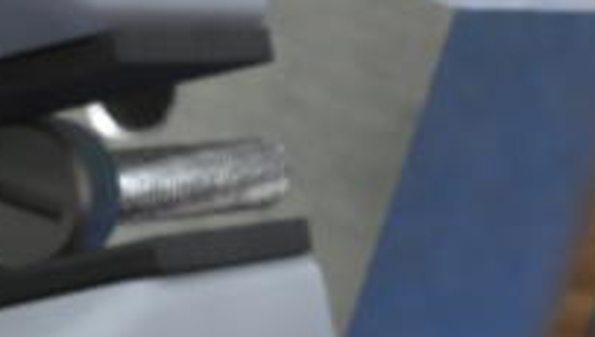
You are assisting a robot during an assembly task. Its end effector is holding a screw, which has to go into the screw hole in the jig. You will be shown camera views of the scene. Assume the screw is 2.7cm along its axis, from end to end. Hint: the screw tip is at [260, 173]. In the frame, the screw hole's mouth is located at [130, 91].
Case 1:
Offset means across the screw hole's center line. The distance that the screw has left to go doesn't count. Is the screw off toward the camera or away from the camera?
toward the camera

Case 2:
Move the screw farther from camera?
Yes

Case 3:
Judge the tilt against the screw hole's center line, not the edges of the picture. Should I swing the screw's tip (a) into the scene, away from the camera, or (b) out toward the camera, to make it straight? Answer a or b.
a

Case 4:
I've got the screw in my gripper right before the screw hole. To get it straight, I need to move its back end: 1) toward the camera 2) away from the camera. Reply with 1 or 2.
1

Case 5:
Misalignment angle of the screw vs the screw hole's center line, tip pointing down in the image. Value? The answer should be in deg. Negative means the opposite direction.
-0.1

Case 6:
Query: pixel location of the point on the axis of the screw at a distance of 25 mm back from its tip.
[35, 195]

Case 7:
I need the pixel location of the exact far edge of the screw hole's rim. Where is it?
[93, 94]

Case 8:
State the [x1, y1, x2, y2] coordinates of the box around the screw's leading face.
[229, 138, 291, 208]

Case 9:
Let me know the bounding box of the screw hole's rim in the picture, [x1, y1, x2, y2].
[93, 50, 168, 132]

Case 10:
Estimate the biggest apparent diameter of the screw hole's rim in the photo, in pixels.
82 px

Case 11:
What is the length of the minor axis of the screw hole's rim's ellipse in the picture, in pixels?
74 px

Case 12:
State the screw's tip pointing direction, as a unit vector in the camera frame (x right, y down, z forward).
[0.30, 0.00, 0.95]

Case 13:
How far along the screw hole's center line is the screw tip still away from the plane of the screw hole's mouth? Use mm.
8.1 mm

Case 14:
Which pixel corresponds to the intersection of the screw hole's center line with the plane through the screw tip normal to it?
[66, 94]

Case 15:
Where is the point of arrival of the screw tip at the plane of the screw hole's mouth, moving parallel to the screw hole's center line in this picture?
[317, 168]
